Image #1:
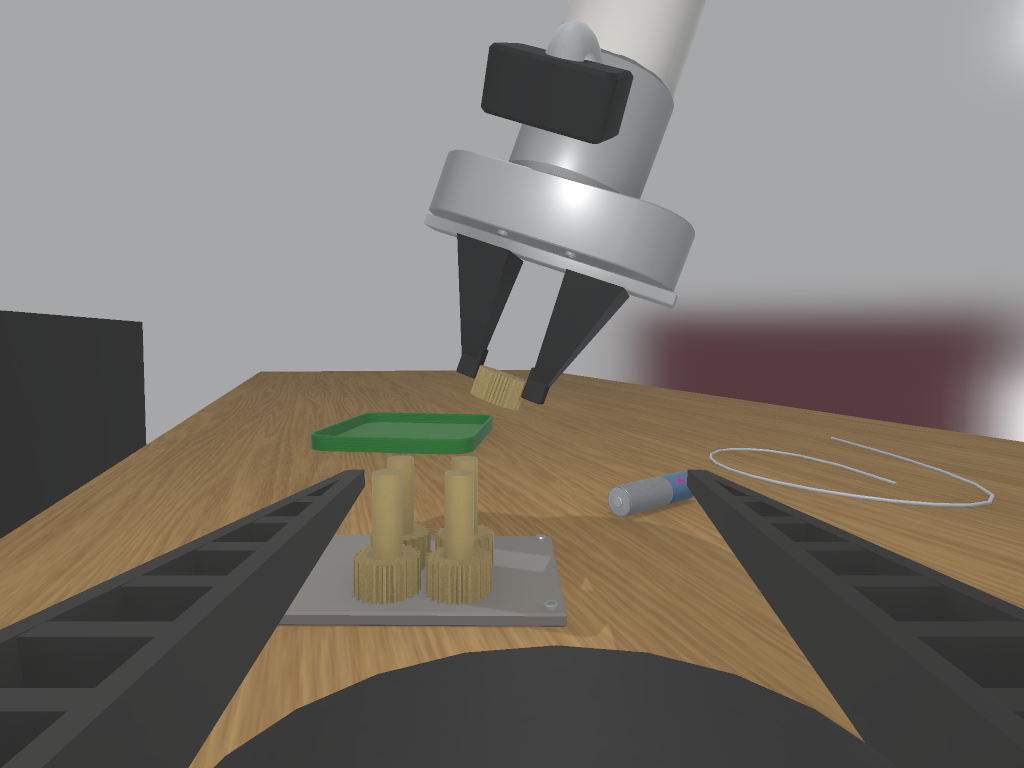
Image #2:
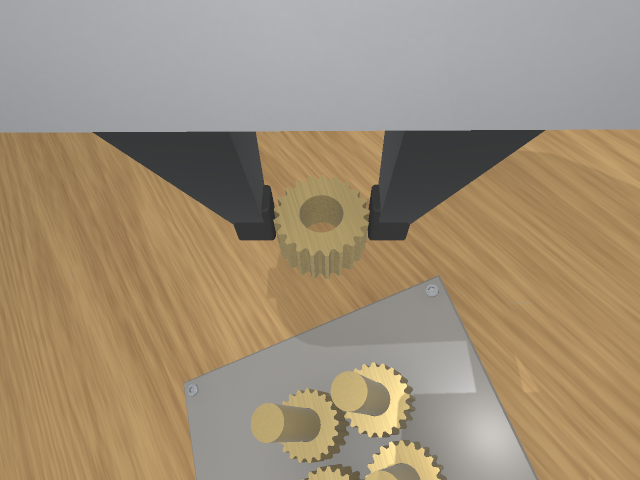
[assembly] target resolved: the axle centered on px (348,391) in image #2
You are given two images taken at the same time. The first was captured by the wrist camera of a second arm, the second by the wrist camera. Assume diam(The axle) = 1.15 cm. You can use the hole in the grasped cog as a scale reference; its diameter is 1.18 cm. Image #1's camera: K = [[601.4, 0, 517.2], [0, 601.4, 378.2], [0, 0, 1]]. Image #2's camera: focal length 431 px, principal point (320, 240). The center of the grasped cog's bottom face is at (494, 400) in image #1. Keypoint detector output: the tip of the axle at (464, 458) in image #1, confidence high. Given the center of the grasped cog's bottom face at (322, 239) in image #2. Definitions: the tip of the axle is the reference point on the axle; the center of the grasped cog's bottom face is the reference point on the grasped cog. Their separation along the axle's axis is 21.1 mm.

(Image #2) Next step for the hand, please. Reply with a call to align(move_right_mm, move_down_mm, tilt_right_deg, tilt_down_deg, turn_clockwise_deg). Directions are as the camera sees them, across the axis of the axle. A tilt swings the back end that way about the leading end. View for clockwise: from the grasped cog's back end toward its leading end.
align(0.8, 40.8, -19, 5, 0)
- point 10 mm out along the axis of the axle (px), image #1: (464, 435)
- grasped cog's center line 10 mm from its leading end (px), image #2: (321, 221)
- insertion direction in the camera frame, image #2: [0.34, 0.39, 0.86]
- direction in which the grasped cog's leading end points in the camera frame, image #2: [0.02, 0.49, 0.87]
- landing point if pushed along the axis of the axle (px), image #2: (343, 263)
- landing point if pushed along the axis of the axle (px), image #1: (494, 443)
